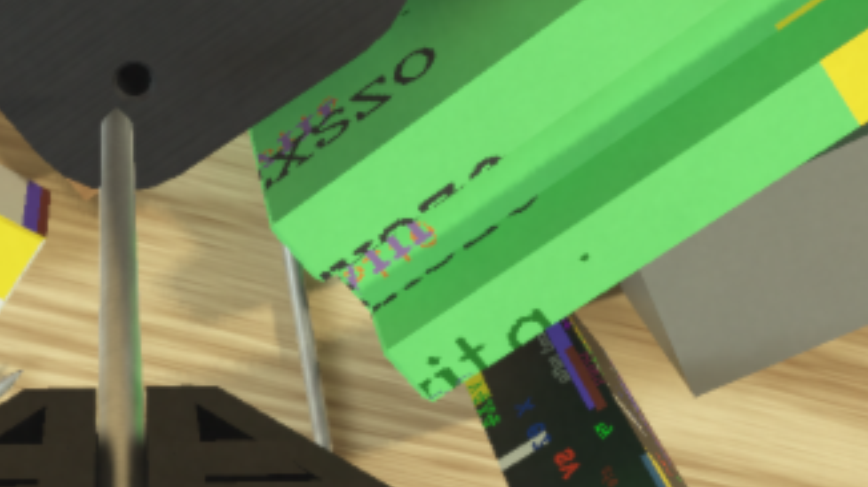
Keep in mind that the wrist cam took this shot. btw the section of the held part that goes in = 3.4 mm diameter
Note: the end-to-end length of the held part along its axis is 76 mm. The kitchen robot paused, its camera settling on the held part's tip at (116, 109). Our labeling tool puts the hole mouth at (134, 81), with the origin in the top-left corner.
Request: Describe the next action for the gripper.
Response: Move the held part 2.1 mm right. Then guide it straight in.
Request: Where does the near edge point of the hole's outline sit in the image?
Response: (134, 65)
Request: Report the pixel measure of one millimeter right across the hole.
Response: 8.5
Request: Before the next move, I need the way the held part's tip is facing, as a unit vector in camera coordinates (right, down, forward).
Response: [-0.02, -0.47, 0.88]
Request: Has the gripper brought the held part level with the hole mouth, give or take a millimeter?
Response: no
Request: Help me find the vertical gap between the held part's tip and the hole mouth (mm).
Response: 8.4 mm
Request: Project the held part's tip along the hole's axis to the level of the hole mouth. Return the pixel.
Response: (116, 81)
